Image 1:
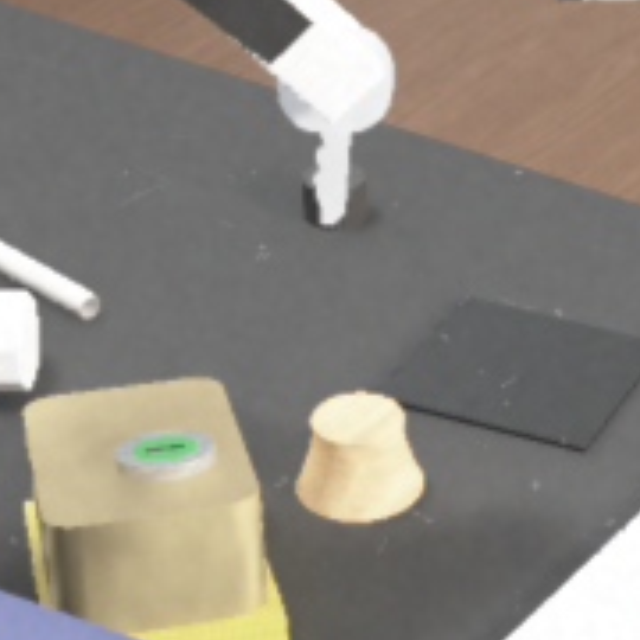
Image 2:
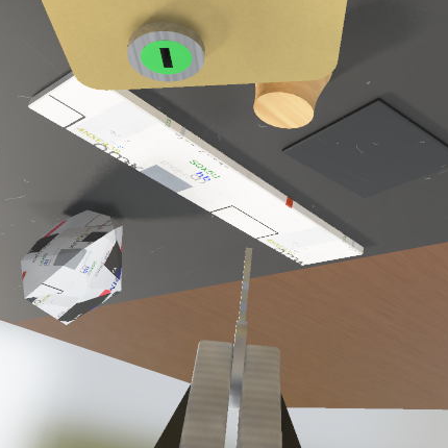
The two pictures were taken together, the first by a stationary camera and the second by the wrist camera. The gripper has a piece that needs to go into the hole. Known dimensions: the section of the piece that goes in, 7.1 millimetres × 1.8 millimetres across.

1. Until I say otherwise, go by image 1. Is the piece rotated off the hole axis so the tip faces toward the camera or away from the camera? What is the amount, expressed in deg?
7.6 degrees away
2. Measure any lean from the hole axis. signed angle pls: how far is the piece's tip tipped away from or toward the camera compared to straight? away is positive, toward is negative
+7.6°
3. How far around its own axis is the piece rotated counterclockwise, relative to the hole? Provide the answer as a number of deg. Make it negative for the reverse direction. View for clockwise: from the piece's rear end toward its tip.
-4.0
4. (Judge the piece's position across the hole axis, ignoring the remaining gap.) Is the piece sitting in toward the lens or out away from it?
out
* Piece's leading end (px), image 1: (326, 222)
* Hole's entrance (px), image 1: (164, 448)
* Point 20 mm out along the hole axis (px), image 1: (155, 356)
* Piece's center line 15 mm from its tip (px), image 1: (330, 157)
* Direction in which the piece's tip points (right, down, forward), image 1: [-0.15, 0.90, 0.41]
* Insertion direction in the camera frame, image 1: [0.00, 0.95, 0.32]
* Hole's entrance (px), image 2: (166, 57)
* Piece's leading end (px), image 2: (249, 248)
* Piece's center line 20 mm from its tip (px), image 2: (242, 318)
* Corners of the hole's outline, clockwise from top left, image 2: (159, 47), (168, 47), (173, 67), (163, 67)
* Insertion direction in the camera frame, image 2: [-0.05, -0.90, 0.43]
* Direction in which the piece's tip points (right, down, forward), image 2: [0.09, -0.94, 0.33]
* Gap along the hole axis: 38.0 mm
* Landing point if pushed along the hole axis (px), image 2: (243, 136)
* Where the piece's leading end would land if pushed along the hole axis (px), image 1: (339, 390)
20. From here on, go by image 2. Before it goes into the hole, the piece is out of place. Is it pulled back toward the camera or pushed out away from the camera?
Pushed out
